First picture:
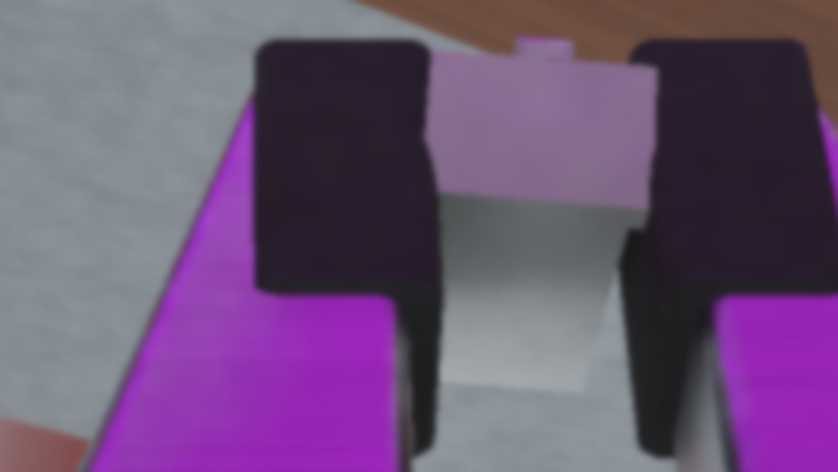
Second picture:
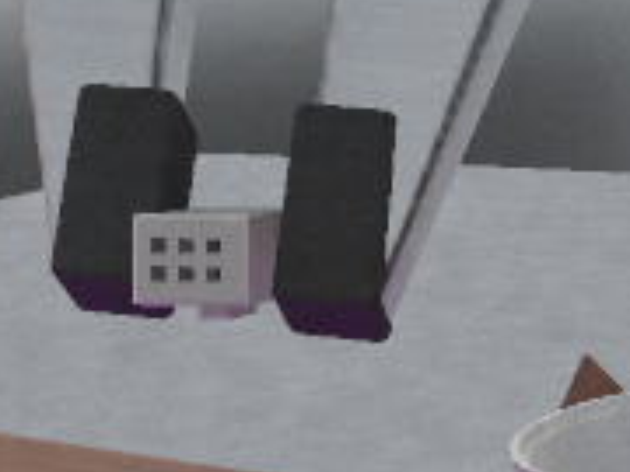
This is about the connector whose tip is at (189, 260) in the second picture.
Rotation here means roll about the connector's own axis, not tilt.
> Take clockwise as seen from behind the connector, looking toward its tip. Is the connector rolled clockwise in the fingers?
yes
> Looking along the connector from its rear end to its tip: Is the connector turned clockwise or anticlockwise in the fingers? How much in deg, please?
5° clockwise
